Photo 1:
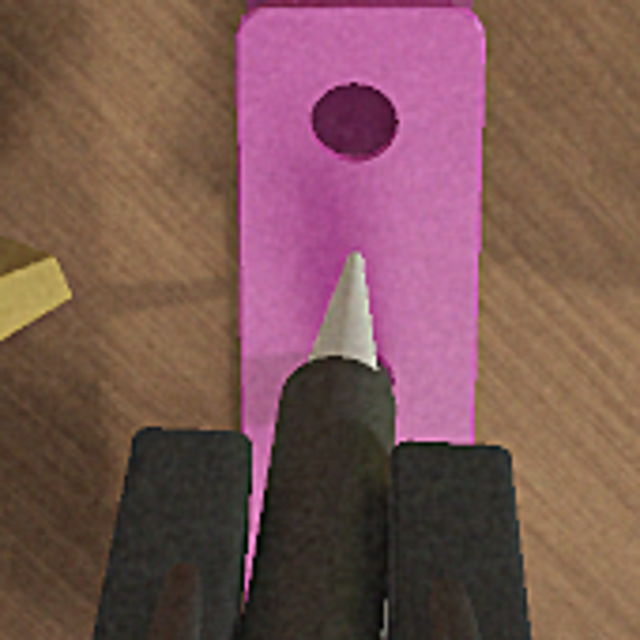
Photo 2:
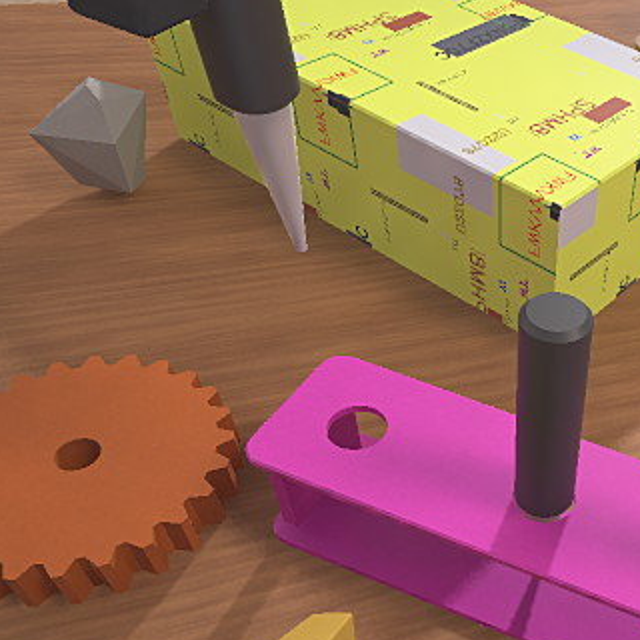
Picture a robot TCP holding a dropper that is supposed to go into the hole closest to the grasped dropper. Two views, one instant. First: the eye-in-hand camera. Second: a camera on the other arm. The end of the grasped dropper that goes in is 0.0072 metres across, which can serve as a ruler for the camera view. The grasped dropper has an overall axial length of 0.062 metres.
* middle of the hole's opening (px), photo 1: (354, 123)
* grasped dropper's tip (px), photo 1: (354, 258)
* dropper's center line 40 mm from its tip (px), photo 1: (322, 543)
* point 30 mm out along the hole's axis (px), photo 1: (354, 260)
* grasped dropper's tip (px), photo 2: (301, 249)
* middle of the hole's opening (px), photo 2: (357, 427)
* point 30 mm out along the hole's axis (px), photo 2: (329, 287)
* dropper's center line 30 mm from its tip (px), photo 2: (241, 30)
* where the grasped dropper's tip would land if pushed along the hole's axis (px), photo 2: (339, 420)
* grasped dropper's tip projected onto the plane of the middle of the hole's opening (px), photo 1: (354, 96)
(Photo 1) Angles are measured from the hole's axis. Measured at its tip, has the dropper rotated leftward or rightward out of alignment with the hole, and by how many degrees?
Rightward, 4°
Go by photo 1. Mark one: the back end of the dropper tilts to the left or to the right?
left
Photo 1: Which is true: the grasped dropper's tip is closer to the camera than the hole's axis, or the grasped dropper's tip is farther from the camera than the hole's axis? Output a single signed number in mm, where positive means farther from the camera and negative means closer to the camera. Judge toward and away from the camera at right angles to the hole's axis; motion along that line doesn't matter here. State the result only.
-3.5
